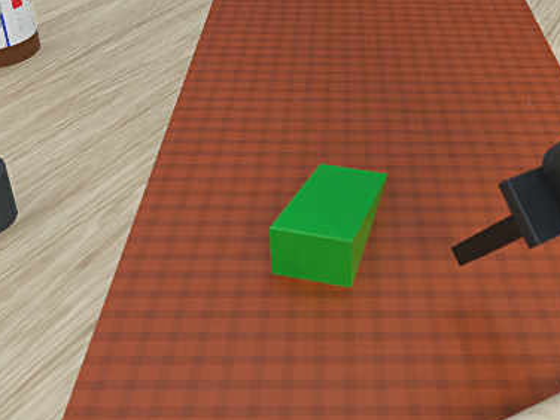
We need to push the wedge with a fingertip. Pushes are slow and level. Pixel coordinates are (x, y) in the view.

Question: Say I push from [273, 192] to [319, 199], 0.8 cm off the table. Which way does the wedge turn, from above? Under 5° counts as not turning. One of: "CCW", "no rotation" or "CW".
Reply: CW
